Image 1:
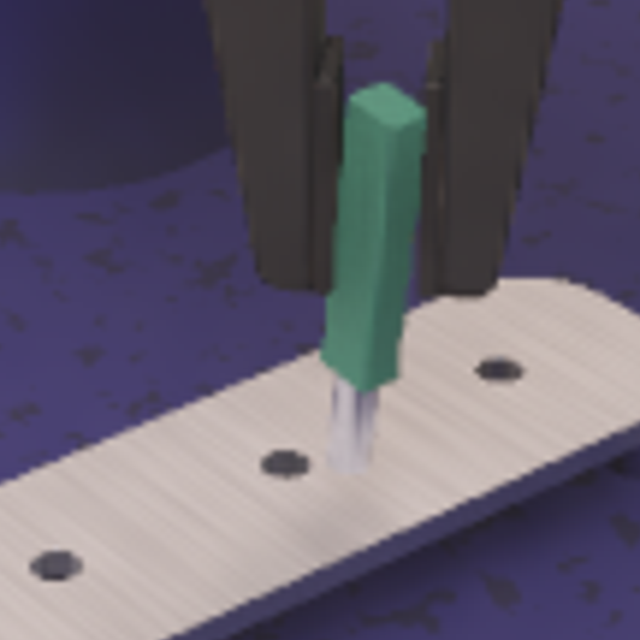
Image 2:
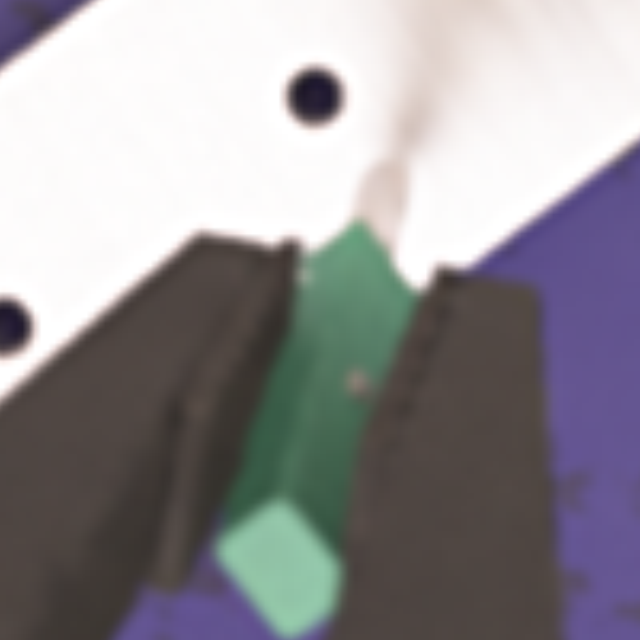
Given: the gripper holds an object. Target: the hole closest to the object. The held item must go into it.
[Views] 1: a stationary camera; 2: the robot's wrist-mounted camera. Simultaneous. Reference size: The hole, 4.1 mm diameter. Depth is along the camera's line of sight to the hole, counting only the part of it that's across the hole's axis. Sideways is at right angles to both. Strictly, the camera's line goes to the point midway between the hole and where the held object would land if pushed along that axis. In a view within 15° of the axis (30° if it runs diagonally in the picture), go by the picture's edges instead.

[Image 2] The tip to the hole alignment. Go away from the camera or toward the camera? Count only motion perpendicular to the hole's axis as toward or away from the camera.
toward
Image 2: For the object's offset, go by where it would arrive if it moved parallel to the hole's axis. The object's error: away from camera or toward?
Away from the camera.
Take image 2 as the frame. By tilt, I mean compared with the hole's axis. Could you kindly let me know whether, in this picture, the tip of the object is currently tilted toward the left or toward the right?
The tip is tilted toward the left.
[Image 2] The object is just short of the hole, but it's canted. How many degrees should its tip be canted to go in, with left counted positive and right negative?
-6°
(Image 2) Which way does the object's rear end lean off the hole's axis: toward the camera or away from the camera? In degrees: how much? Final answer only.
away, 3°
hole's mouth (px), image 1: [286, 464]
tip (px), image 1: [348, 461]
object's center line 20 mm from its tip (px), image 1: [372, 251]
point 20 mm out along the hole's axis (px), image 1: [286, 245]
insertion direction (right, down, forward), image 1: [0.08, 0.84, 0.54]
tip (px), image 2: [384, 188]
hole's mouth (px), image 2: [314, 97]
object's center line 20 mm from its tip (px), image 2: [330, 392]
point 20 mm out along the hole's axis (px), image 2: [221, 239]
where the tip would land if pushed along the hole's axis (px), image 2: [393, 169]
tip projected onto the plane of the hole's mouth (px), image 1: [348, 491]
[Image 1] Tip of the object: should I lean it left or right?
Right.
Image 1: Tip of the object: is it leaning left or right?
Left.
